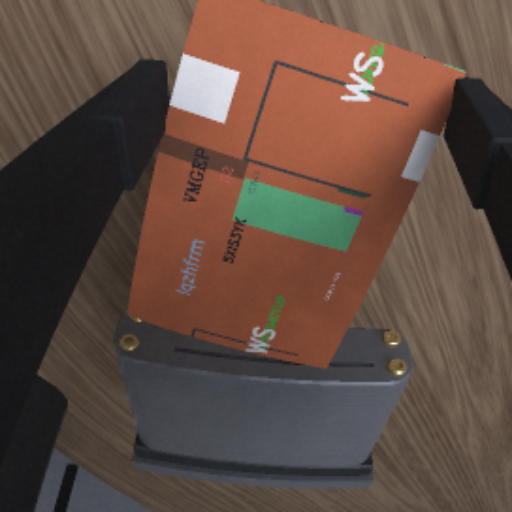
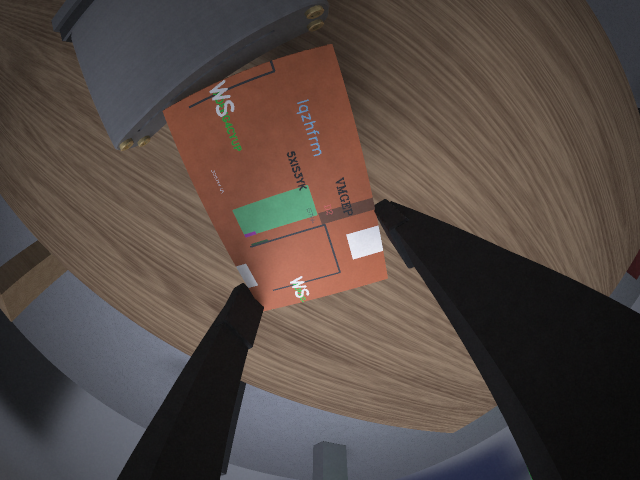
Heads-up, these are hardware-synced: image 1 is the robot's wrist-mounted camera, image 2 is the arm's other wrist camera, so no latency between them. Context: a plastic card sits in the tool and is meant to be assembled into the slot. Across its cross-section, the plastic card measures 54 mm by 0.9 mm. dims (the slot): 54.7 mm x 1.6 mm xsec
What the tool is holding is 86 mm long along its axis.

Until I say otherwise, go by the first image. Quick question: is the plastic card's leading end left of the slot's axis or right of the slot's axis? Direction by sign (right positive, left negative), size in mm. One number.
-13

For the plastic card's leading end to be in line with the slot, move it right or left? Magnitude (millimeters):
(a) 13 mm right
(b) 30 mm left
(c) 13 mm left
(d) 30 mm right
a

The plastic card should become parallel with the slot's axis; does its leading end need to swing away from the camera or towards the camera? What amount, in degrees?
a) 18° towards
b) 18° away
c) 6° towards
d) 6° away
d

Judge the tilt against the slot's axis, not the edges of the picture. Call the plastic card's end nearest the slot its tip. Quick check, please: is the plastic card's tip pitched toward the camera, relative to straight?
Yes

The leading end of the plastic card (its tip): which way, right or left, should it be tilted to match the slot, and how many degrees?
Right, 11°

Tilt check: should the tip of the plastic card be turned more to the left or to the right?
right

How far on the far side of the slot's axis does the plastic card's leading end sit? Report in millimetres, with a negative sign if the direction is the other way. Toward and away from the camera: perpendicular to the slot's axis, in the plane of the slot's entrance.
-1

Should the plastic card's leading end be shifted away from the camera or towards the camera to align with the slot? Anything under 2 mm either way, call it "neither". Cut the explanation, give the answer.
neither

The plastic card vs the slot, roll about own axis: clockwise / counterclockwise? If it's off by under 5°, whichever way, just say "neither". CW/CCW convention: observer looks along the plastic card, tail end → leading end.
neither

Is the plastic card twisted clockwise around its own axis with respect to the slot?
Yes
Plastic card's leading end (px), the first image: (227, 345)
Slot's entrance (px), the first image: (274, 361)
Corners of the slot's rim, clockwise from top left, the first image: (178, 347), (370, 362), (371, 367), (177, 351)
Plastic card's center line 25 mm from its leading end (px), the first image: (250, 278)
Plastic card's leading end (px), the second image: (240, 72)
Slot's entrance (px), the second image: (196, 80)
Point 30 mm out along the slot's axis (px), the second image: (241, 159)
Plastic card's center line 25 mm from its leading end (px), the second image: (267, 149)
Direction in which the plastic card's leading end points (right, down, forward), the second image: [-0.28, -0.81, -0.51]
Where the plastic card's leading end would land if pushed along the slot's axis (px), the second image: (229, 54)
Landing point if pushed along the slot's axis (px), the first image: (226, 360)

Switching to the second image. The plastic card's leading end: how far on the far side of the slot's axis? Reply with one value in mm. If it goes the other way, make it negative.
-5
